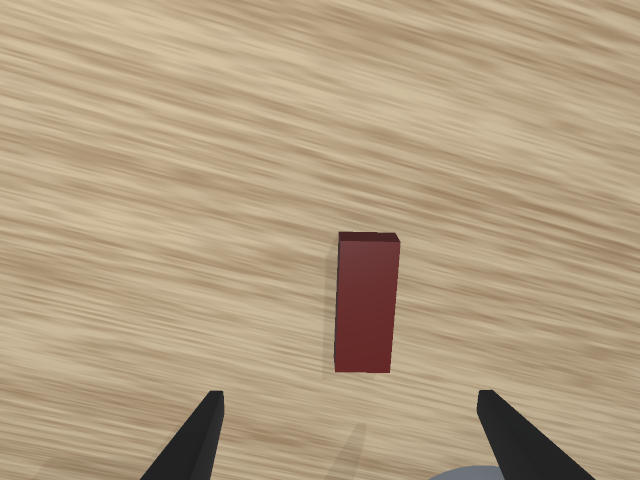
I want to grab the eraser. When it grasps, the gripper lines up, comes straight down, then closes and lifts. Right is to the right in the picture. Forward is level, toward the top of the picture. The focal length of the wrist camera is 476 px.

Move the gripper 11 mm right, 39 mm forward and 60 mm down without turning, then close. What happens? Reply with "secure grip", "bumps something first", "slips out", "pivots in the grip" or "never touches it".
never touches it

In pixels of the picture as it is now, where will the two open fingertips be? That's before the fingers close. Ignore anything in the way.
[273, 221] and [464, 222]

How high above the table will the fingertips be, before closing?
9 mm

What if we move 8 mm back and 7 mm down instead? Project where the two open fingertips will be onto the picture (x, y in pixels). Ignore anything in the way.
[230, 408] and [468, 407]

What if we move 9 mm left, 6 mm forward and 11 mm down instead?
[199, 365] and [439, 364]
